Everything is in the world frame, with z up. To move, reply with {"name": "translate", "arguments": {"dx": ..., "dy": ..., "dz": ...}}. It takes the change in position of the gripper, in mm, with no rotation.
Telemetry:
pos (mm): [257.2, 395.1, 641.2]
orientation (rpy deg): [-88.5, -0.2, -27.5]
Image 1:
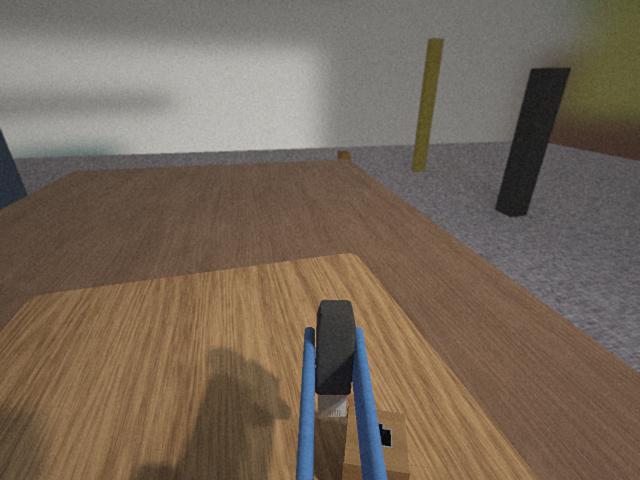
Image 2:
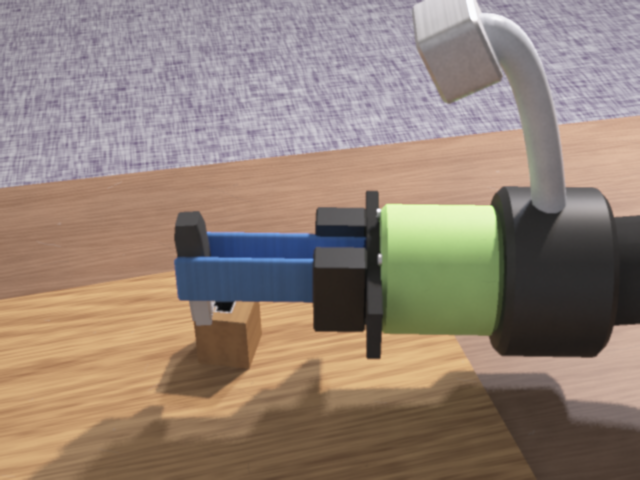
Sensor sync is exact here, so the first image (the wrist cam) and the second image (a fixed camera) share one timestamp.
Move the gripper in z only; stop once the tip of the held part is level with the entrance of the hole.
{"name": "translate", "arguments": {"dx": 0.0, "dy": 0.0, "dz": -6.9}}
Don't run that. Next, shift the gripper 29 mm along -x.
{"name": "translate", "arguments": {"dx": -29.0, "dy": 0.0, "dz": 0.0}}
